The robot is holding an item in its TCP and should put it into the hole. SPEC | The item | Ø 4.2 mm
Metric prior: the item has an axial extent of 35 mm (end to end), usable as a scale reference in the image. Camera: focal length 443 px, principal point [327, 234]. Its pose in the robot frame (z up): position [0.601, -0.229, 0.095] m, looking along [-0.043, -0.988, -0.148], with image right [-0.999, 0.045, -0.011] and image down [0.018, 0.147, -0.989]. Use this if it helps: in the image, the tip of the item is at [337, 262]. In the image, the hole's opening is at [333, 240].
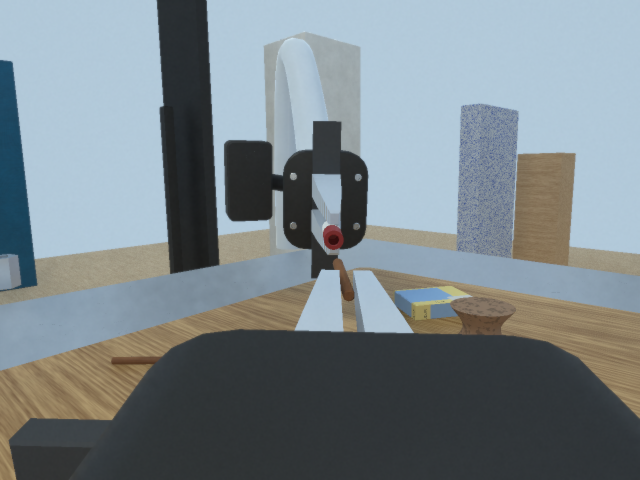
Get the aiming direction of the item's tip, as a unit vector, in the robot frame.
[0.04, -0.99, 0.11]

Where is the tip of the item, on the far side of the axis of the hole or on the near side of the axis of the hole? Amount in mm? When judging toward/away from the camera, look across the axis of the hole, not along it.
6 mm to the far side

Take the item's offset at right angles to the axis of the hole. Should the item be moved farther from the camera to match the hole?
No

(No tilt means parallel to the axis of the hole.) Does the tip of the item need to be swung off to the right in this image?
Yes.

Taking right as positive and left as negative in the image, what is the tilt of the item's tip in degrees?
-2°

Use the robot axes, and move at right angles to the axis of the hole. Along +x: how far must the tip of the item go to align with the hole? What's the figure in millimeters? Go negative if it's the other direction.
1

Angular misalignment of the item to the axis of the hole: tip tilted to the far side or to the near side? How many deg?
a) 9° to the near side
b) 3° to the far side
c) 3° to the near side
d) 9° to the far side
c

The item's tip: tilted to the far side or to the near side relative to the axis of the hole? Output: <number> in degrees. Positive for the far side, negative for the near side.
-3

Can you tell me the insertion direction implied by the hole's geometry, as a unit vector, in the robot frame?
[0.00, -1.00, 0.08]
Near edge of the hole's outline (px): [332, 235]
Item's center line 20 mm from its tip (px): [343, 279]
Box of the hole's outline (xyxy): [328, 235, 338, 245]
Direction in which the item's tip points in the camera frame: [-0.09, -0.26, 0.96]
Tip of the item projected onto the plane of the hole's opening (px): [335, 254]
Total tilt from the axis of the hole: 3°
